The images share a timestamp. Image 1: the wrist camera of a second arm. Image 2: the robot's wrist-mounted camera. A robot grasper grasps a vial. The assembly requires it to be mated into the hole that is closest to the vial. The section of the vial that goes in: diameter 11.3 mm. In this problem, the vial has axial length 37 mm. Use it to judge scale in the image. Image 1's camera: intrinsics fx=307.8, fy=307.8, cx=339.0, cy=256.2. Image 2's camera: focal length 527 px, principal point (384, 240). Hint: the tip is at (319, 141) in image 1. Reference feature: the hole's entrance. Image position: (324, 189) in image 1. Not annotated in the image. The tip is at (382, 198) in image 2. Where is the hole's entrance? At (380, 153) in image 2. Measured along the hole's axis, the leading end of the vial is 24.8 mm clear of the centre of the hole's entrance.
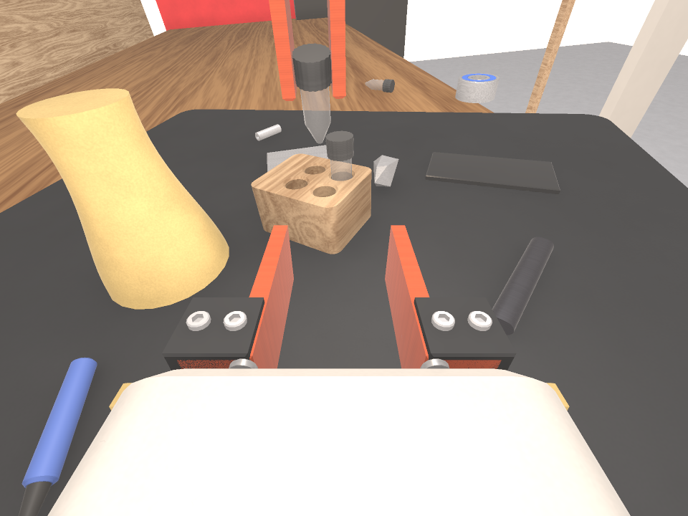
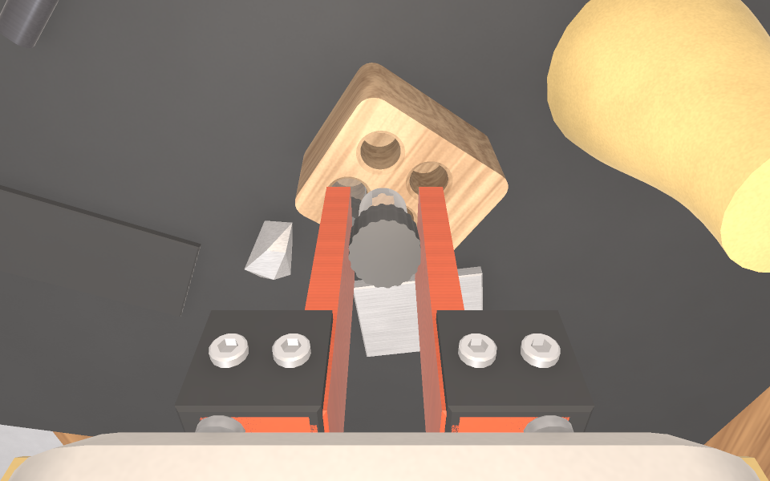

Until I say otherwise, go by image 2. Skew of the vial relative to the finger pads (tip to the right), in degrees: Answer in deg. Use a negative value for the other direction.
-1
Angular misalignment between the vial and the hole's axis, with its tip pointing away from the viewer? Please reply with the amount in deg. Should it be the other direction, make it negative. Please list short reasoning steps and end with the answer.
If it were straight, the vial would be seen about 32° from end-on
It's seen about 17° from end-on
Its back end leans 32 - 17 = 15° toward the viewer, so its tip points away from the viewer
So: 15
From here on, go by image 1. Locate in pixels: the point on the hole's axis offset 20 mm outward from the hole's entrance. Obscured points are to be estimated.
(320, 151)
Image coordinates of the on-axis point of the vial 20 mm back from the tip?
(315, 99)
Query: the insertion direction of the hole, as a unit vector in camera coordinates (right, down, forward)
[0.06, 0.74, 0.67]
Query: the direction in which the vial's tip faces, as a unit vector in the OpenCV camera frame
[0.03, 0.53, 0.84]
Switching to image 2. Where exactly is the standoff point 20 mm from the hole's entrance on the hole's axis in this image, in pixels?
(382, 188)
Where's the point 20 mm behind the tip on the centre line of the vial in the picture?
(383, 224)
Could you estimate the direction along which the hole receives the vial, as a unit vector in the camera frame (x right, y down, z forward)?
[-0.03, -0.60, 0.80]
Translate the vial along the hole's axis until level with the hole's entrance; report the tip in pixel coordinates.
(379, 153)
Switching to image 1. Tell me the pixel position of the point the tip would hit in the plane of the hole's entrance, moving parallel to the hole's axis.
(324, 189)
